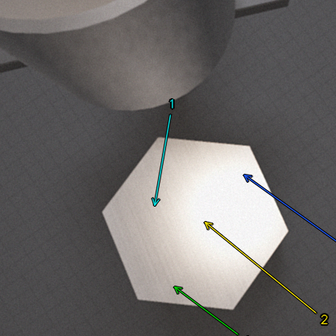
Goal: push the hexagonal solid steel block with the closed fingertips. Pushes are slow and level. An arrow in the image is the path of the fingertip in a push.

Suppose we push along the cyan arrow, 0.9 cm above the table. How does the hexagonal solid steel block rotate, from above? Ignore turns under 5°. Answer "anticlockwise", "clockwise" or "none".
anticlockwise
